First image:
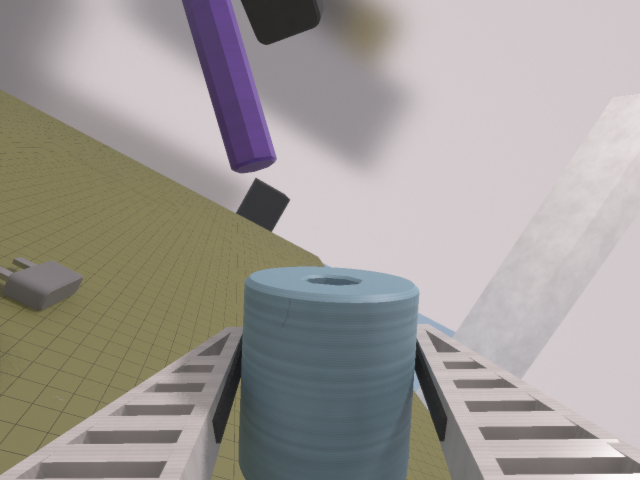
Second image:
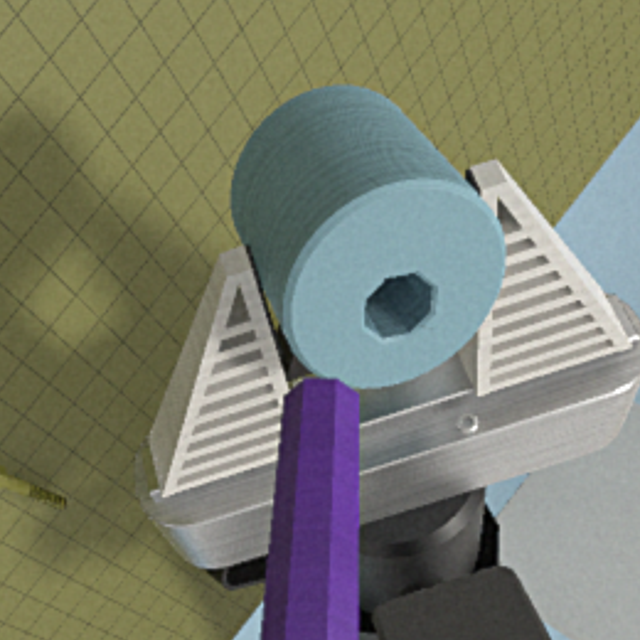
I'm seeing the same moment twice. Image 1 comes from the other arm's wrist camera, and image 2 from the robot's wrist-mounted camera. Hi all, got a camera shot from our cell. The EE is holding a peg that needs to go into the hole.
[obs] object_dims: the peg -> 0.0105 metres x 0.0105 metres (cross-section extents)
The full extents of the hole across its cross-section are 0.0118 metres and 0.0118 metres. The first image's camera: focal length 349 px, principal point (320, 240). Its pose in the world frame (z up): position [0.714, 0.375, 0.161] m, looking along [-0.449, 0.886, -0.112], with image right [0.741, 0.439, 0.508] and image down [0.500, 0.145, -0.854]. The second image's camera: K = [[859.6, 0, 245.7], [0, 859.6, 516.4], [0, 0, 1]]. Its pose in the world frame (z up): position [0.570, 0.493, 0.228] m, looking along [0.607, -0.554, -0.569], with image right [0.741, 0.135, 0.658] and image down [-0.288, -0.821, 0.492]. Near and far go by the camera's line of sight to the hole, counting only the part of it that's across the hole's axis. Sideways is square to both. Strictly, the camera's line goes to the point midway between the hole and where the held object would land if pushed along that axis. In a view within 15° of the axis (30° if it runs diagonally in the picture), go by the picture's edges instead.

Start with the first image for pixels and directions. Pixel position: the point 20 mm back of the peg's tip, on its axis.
(232, 87)
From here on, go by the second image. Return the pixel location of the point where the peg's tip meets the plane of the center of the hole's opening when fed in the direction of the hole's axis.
(276, 307)
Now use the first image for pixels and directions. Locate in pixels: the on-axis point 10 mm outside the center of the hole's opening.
(333, 234)
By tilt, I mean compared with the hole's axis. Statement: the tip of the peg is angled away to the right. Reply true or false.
true
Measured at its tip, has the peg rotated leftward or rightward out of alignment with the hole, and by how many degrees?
Rightward, 19°
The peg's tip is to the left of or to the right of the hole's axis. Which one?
Left
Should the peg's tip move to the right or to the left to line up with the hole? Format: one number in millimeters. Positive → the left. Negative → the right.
-18.7
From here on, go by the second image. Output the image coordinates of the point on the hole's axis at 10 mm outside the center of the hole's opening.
(421, 342)
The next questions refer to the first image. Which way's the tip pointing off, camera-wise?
Toward the camera.
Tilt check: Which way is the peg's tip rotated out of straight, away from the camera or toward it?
The tip is rotated 4° toward the camera.
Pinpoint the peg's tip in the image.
(255, 167)
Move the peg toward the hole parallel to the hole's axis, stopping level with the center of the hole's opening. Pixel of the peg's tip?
(251, 269)
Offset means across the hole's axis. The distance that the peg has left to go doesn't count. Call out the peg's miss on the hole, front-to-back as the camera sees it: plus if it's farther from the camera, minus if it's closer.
+10.8 mm
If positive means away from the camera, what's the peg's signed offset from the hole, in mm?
+10.8 mm
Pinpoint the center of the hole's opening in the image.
(331, 279)
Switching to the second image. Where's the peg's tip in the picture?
(322, 403)
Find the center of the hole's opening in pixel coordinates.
(399, 308)
